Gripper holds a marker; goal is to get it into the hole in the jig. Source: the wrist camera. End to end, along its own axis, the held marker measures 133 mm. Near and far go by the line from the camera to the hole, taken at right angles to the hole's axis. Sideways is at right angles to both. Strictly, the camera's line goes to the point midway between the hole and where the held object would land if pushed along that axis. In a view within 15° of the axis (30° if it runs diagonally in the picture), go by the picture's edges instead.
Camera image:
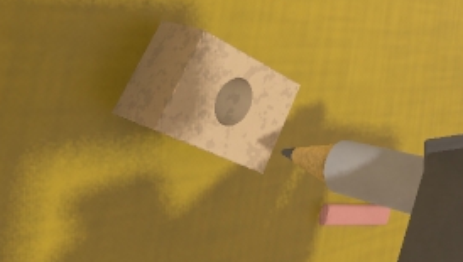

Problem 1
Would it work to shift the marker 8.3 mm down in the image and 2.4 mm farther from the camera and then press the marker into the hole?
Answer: No. That move goes the wrong way. Tilt the marker's tail end 4° down in the image and 5° farther from the camera, pivoting on its leading end. Move the marker 8.3 mm up in the image and 2.4 mm farther from the camera. Then push it straight in.
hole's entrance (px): (234, 101)
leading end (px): (282, 151)
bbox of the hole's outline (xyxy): [214, 77, 252, 126]
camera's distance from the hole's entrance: 22.3 cm
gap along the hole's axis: 28.3 mm
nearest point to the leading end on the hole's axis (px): (299, 122)
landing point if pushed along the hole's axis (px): (216, 127)
